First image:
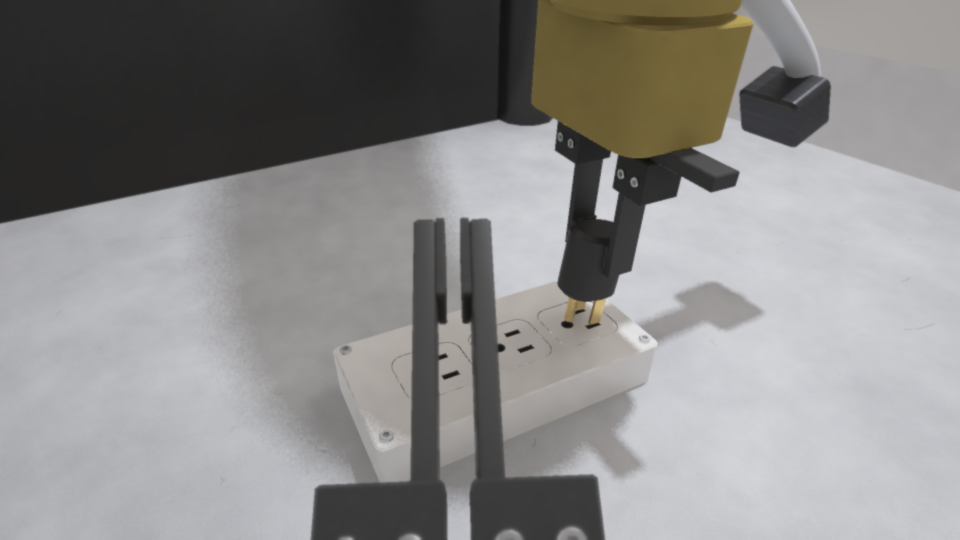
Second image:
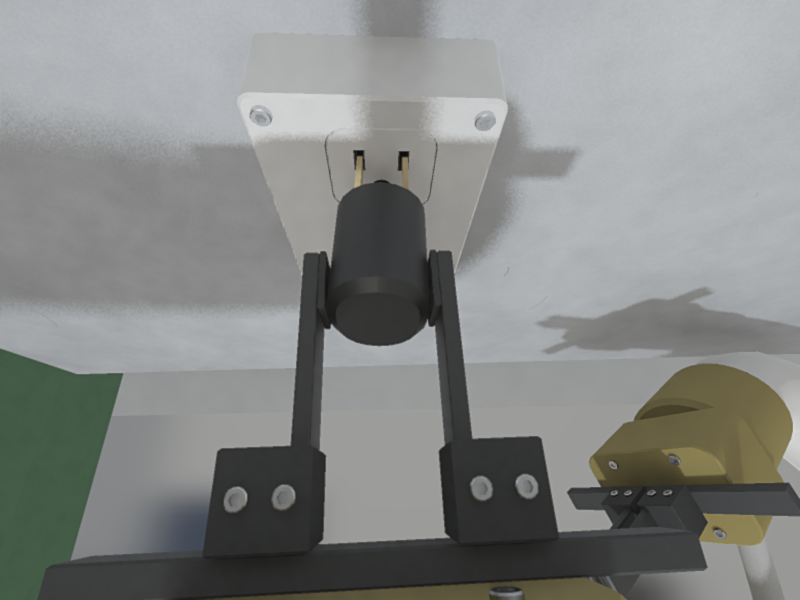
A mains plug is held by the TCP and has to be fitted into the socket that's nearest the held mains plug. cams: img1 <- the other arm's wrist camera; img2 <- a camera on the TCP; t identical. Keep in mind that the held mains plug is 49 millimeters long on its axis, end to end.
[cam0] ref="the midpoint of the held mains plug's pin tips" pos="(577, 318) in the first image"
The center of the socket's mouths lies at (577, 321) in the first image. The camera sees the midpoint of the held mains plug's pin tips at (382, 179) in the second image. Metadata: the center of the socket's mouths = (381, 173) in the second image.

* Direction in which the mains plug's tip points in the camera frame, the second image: [0.00, -0.83, 0.55]
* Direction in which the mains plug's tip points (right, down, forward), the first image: [-0.13, 0.86, 0.50]
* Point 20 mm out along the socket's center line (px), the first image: (581, 288)
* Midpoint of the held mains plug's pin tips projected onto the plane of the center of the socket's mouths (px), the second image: (382, 173)

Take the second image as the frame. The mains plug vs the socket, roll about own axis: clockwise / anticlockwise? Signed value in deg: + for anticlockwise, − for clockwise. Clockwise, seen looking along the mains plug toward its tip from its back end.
1
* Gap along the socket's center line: 0.23 cm
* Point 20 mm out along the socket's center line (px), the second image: (380, 228)
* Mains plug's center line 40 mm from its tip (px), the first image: (596, 246)
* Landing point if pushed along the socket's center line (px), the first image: (577, 321)

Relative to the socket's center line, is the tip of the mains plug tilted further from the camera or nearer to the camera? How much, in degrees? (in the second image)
Further, 8°

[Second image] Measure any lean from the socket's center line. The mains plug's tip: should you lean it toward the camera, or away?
toward

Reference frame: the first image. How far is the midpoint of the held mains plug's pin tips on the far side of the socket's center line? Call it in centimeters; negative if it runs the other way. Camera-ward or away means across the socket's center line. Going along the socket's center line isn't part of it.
-0.03
